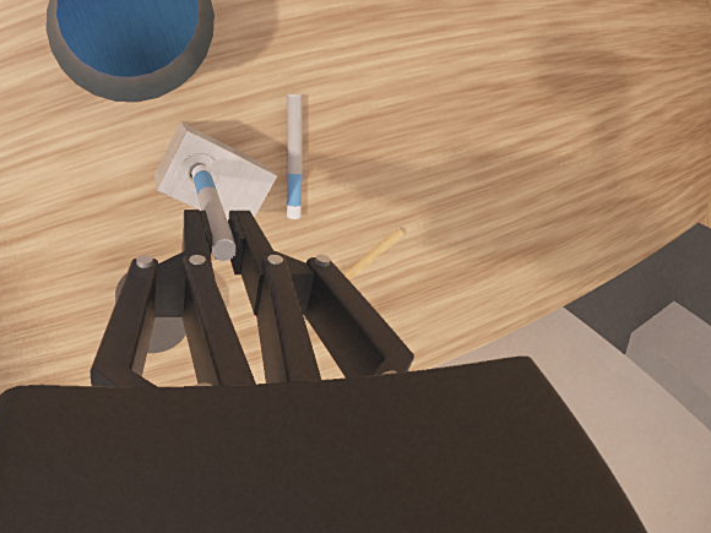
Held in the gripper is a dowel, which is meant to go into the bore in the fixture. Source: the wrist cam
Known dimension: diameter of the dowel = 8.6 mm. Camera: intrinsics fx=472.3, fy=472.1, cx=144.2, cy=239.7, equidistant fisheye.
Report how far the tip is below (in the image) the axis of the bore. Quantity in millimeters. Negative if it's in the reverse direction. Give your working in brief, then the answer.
Tip at (201, 173), bore at (199, 172)
Gap along the axis ≈ 10.5 mm
Pushed straight in, it lands at (198, 168)
Its miss has a component of 4.7 px up in the image
Scale that way ≈ 1.98 px/mm
Offset = 4.7 / 1.98 = 2.4 mm
Answer: -2.4
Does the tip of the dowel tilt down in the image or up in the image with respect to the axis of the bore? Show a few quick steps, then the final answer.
Tip at (201, 173)
50 mm back along its center line: (215, 220)
If it were straight, that would be at (217, 202)
The difference has a component of 17.9 px down in the image
At about 2.57 px/mm, that's 17.9 / 2.57 = 7.0 mm
Its back end leans asin(7.0 / 50) = 8° that way, so its tip points up in the image
Answer: Up
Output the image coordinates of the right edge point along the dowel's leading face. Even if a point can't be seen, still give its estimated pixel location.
(209, 173)
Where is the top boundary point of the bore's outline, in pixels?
(199, 163)
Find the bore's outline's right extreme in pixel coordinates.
(209, 173)
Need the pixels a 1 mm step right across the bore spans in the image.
2.0
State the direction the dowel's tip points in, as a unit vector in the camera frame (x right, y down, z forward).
[0.00, -0.48, 0.88]
